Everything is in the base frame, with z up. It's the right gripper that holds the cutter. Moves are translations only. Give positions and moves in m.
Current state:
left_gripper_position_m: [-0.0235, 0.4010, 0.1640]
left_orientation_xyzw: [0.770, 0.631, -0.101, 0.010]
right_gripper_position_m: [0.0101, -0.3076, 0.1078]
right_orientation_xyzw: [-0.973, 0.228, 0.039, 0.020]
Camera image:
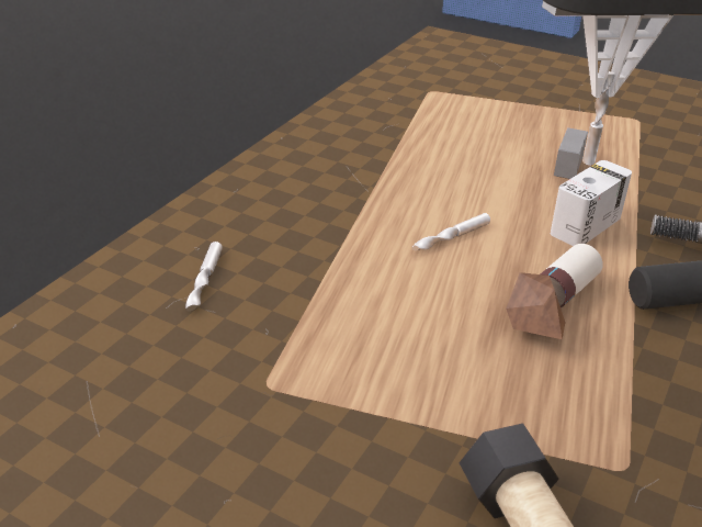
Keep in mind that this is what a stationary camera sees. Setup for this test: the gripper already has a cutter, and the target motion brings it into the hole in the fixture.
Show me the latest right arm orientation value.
[-0.973, 0.228, 0.039, 0.020]
